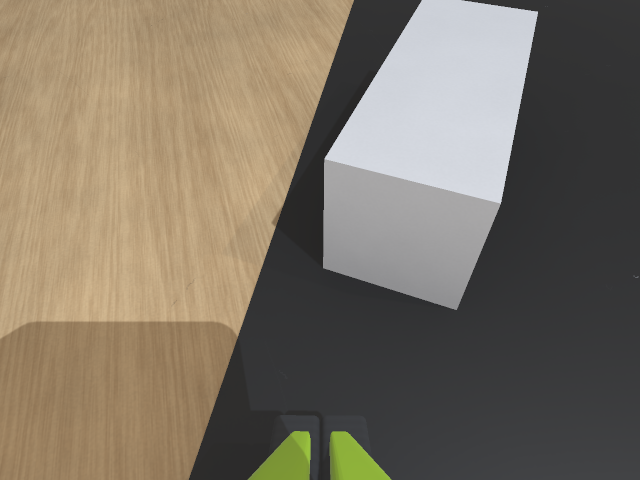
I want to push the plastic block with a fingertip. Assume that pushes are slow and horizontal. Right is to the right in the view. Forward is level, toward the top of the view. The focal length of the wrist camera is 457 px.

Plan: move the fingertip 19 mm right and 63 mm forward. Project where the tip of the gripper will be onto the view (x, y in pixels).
(384, 227)

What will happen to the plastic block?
It slides along with almost no turn.
